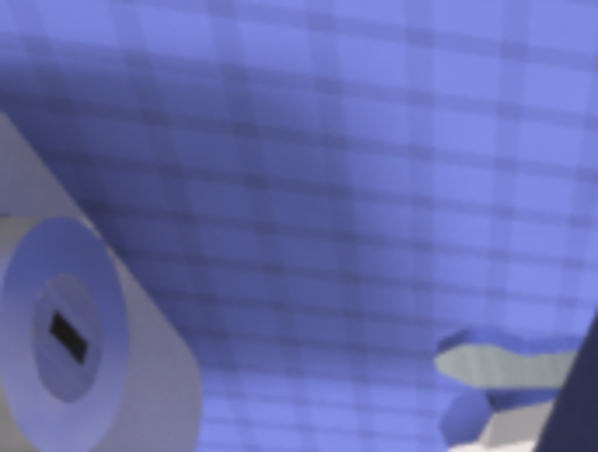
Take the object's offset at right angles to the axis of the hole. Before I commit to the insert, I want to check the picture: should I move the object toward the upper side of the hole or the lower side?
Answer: Move it toward the upper side in the picture.
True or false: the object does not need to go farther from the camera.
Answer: True
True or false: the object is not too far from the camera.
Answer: False
